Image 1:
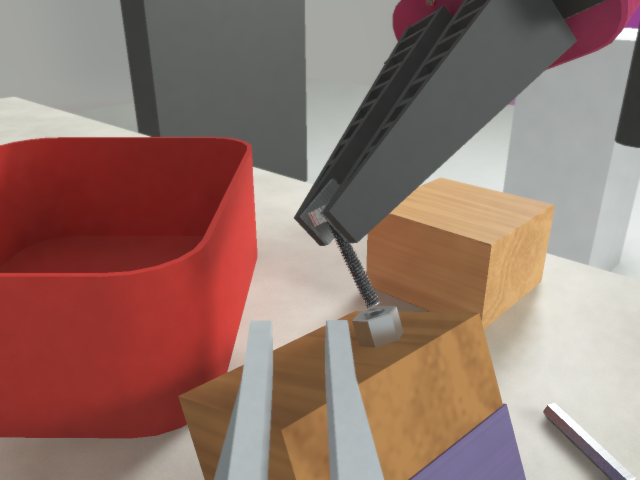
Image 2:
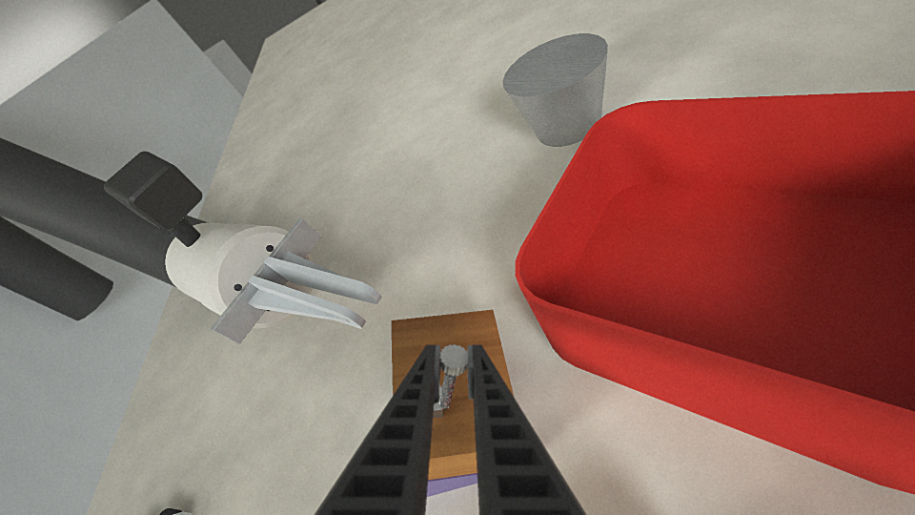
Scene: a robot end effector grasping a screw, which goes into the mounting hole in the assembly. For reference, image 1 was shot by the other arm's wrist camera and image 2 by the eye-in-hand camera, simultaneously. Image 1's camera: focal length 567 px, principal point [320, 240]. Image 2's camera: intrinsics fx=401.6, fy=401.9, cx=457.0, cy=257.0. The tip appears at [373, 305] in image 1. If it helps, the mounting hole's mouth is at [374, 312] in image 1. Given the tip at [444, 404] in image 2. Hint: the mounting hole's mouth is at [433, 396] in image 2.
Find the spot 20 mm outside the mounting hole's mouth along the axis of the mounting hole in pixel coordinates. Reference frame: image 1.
[356, 250]
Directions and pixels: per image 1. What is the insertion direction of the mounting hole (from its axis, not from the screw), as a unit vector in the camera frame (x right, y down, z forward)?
[0.27, 0.96, 0.09]
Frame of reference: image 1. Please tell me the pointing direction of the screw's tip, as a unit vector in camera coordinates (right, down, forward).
[0.44, 0.90, 0.04]
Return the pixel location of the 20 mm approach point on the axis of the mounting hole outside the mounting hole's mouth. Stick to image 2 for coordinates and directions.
[431, 376]
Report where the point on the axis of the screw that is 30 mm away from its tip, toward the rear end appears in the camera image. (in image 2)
[453, 364]
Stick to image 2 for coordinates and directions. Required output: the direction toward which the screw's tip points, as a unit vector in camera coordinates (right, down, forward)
[-0.14, 0.77, 0.62]
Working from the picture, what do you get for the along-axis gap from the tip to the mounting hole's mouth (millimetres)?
1 mm
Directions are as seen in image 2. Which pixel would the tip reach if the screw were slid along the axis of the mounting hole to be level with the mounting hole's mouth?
[444, 405]
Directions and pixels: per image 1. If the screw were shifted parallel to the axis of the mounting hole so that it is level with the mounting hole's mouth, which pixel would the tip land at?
[374, 307]
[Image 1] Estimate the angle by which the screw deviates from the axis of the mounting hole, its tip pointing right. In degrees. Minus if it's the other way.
+10
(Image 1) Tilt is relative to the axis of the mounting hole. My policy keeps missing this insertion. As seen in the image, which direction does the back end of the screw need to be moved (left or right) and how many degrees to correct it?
Right, 10 degrees
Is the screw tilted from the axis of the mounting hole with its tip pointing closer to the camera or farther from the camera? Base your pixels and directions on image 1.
closer
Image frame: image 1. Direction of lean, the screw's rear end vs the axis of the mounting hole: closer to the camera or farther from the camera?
farther
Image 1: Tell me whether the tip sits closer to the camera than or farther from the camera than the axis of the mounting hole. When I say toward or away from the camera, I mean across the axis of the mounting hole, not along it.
farther
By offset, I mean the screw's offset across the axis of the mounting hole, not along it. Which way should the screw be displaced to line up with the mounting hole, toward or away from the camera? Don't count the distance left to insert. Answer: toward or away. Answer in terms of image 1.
toward
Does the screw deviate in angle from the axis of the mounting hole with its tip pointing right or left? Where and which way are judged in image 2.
left
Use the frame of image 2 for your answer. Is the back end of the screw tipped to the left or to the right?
right
